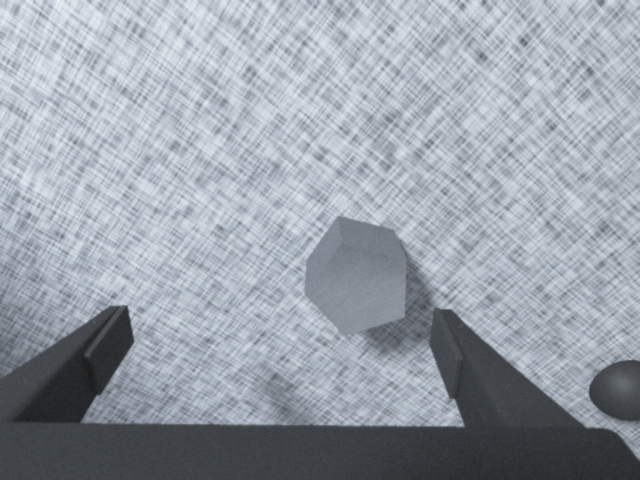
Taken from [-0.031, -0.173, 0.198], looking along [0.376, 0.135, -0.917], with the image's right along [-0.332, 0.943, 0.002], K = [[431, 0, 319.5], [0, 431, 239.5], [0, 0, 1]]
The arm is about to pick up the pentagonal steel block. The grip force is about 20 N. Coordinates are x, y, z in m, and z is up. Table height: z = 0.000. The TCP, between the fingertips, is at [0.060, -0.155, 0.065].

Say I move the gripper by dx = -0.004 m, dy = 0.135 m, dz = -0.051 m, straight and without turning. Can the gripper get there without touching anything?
No.

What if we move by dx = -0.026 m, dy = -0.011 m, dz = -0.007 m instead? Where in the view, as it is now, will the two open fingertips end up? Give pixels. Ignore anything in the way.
[119, 244] and [429, 248]

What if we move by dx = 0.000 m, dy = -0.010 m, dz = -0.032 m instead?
[138, 273] and [391, 276]
